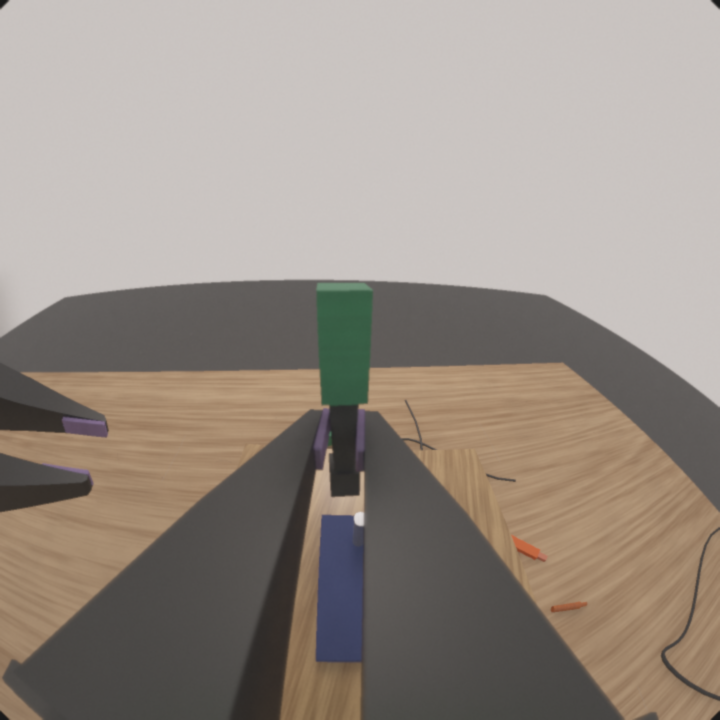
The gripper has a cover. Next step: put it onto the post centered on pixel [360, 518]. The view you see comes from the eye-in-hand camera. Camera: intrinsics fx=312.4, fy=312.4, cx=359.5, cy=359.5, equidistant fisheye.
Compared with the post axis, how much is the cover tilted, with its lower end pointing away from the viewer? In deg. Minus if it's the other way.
-7
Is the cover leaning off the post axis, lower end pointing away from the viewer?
No
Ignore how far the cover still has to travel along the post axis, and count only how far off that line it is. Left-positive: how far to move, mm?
-8.1 mm
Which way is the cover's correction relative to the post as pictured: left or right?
Right
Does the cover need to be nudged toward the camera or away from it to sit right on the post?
Away from it
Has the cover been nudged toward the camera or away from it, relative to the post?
Toward it
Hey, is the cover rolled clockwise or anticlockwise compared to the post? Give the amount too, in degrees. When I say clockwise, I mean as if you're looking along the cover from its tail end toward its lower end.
4° anticlockwise
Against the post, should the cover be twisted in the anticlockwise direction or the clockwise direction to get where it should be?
clockwise
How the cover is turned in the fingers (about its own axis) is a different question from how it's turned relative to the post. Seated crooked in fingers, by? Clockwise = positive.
-7°
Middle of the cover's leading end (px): [344, 485]
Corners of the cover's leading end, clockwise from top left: [329, 475], [356, 473], [360, 496], [330, 498]
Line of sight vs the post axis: 33°
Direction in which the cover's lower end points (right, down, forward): [-0.01, 0.94, 0.34]
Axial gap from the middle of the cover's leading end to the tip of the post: 30.0 mm
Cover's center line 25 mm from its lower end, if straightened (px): [346, 437]
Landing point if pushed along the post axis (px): [342, 526]
